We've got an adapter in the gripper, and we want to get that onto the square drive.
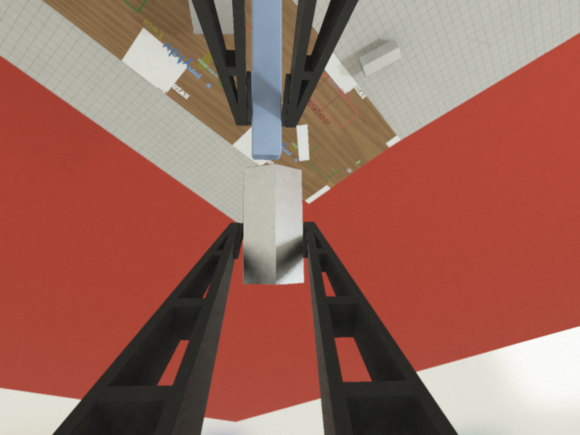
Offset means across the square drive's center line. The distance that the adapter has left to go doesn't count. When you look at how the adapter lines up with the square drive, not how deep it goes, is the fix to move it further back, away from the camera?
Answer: No
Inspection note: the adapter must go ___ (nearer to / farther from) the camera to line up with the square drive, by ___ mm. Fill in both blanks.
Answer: Nearer to, 7.8 mm
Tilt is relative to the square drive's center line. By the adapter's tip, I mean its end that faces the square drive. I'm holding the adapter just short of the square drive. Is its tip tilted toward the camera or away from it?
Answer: Away from the camera.
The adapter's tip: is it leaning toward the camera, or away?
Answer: away
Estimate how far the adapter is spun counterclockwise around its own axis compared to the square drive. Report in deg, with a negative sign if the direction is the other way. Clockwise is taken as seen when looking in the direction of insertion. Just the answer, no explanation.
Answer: -2.3
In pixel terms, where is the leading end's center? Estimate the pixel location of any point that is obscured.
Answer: (271, 173)
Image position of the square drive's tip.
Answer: (266, 157)
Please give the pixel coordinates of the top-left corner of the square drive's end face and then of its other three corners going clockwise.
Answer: (253, 154), (279, 155), (277, 160), (253, 159)
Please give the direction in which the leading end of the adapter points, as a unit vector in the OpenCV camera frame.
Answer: [-0.01, -0.99, 0.14]
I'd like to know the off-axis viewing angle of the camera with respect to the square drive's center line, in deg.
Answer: 77.6 degrees
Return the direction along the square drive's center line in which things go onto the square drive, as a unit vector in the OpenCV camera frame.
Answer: [0.00, -1.00, 0.03]
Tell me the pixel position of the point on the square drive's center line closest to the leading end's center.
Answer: (266, 170)
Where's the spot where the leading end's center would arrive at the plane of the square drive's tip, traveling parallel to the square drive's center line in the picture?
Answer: (271, 161)
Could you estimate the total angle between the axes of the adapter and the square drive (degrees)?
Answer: 6.8 degrees
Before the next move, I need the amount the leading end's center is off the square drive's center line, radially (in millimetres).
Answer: 8.2 mm
